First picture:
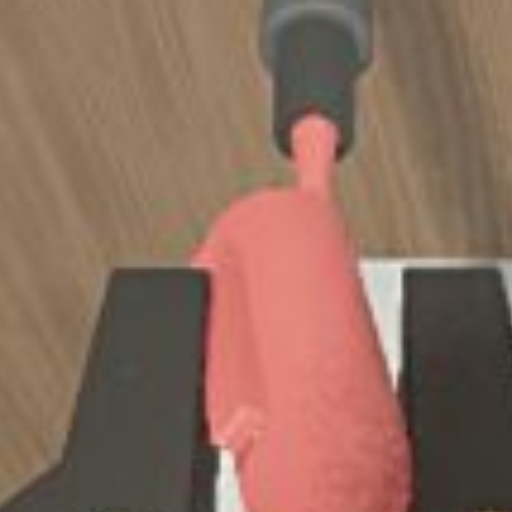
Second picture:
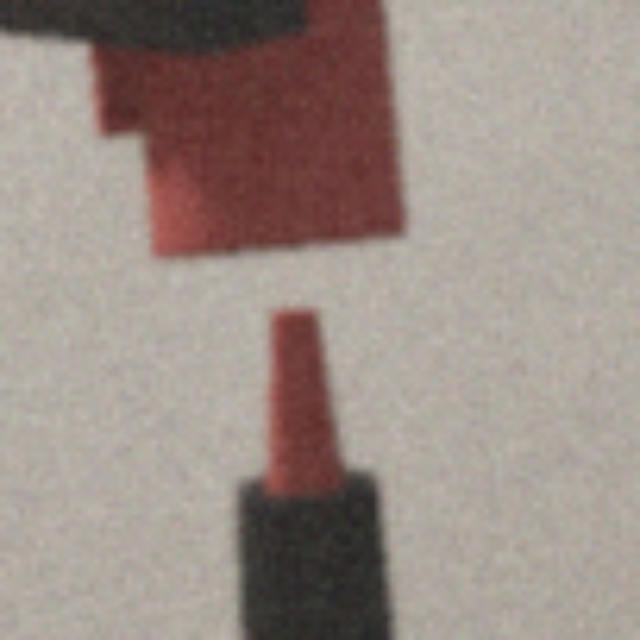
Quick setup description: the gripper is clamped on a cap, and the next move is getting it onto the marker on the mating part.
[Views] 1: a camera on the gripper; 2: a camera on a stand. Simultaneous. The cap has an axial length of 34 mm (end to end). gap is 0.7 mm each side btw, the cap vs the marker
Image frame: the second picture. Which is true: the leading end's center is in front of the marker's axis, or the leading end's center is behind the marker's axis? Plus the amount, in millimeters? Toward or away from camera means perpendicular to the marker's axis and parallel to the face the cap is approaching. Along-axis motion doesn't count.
In front, 4 mm

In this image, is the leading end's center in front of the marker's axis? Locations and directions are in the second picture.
Yes

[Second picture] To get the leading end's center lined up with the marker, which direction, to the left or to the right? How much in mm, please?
0 mm

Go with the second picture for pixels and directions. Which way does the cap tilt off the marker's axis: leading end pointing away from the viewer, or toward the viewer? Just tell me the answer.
Toward

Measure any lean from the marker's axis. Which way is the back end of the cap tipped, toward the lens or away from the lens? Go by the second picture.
Away from the lens
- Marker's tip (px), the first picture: (313, 199)
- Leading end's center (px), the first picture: (277, 253)
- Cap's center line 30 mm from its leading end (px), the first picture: (321, 451)
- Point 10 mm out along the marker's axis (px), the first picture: (312, 270)
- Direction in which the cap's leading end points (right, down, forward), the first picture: [-0.21, -0.61, 0.77]
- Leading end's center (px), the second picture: (281, 249)
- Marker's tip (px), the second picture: (294, 311)
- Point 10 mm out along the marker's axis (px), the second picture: (280, 133)
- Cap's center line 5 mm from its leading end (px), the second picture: (272, 157)
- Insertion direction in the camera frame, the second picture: [0.06, 0.98, 0.21]
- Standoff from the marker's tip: 4 mm
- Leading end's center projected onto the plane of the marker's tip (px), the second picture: (287, 329)
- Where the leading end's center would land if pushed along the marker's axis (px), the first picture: (278, 222)

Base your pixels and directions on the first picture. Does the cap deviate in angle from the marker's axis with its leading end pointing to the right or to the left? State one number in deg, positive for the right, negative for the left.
-7.7

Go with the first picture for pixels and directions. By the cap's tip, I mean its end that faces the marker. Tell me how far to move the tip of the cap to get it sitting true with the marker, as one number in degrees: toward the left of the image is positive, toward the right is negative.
-7.7°
